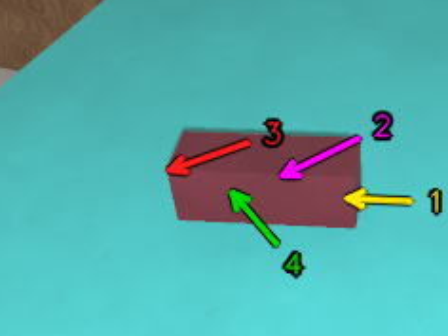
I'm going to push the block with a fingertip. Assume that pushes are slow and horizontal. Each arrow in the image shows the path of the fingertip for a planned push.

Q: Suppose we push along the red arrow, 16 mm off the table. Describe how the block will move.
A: It slides, and turns counterclockwise by about 15° (seen from above).
